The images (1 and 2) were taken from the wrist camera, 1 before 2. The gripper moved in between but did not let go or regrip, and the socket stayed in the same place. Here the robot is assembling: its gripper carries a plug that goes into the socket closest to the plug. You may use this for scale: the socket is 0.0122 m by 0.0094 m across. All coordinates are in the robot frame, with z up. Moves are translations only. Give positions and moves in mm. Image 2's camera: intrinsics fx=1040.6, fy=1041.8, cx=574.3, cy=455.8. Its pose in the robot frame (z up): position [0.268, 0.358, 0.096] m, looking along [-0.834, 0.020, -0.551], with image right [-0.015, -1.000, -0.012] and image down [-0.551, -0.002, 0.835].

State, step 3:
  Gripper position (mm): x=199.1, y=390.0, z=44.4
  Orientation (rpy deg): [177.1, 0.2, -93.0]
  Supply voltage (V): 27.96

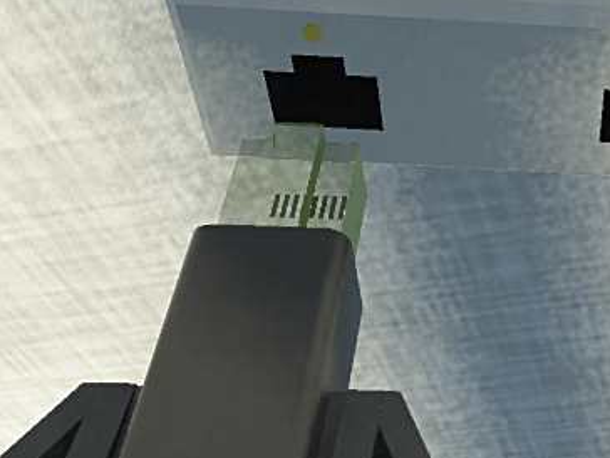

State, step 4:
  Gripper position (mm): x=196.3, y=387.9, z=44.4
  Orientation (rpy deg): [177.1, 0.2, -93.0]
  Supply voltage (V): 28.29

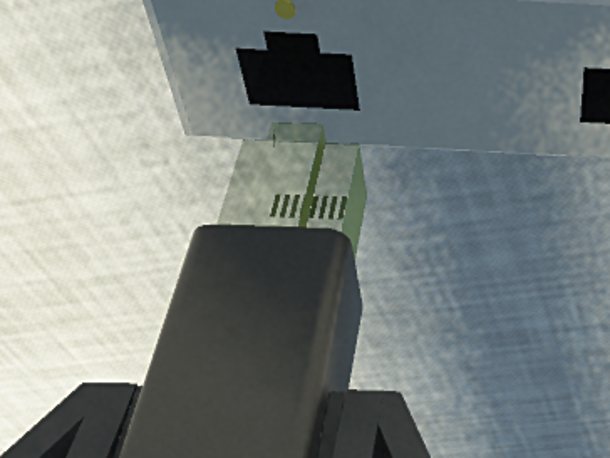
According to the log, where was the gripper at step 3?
x=199.1, y=390.0, z=44.4
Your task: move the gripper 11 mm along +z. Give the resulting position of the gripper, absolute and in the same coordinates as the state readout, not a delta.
x=196.3, y=387.9, z=55.4
